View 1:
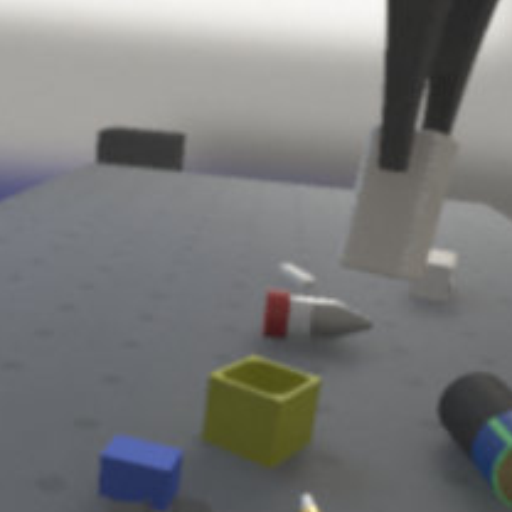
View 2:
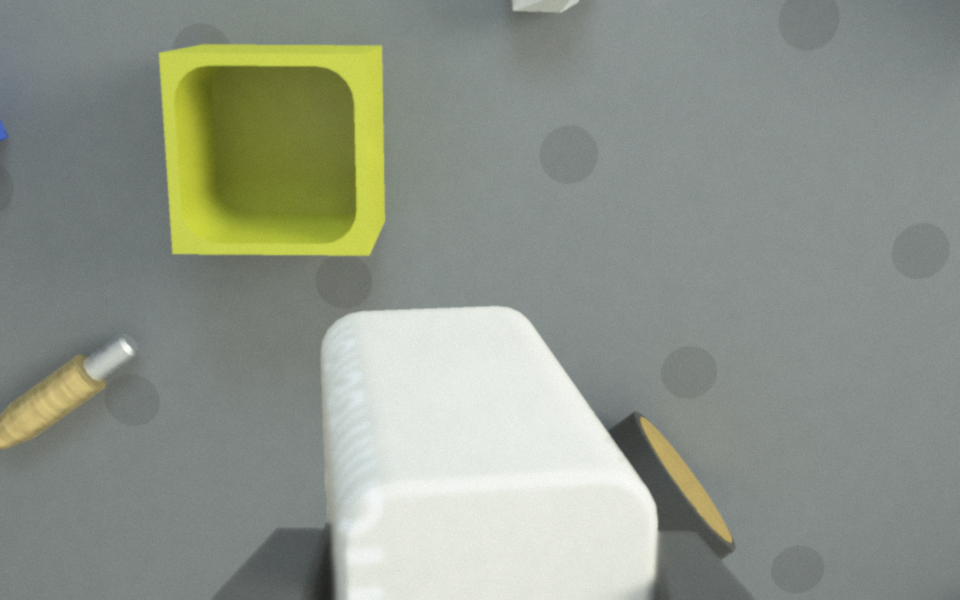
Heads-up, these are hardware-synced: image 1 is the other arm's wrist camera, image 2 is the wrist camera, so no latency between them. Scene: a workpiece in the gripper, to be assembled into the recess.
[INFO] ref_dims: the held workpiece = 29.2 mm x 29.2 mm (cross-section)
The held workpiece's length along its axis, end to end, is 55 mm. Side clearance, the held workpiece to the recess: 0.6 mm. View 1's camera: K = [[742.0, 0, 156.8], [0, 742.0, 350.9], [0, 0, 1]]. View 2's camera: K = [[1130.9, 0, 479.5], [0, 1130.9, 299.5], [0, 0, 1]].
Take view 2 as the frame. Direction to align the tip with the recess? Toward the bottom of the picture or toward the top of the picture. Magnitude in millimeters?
Up, 28.0 mm
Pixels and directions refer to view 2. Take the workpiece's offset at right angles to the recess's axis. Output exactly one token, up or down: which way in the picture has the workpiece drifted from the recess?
down
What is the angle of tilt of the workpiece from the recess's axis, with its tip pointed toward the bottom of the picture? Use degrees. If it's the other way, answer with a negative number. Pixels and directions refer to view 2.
0
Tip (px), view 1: x=379, y=272
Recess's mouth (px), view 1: x=266, y=376
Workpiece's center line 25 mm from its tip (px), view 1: x=395, y=211
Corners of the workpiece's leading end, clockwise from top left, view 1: x=334, y=264, x=360, y=265, x=422, y=280, x=399, y=280
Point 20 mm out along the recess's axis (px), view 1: x=272, y=331
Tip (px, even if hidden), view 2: x=429, y=409
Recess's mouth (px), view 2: x=266, y=156
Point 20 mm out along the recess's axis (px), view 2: x=241, y=175
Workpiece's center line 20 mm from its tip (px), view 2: x=449, y=468
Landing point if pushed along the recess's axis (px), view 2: x=443, y=314
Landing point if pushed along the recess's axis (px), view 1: x=358, y=378
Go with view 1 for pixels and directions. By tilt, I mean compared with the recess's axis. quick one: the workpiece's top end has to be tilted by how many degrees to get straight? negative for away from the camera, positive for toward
+9°
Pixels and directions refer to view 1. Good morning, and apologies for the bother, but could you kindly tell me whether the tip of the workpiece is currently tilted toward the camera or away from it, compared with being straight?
Toward
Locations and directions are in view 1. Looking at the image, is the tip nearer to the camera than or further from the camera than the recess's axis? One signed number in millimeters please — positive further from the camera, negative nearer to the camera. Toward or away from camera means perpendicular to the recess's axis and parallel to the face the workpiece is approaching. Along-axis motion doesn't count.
+15.9
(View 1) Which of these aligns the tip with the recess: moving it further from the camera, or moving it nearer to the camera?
Nearer
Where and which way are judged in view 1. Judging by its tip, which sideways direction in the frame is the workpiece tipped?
Left
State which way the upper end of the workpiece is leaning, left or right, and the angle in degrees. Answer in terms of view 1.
Right, 4 degrees
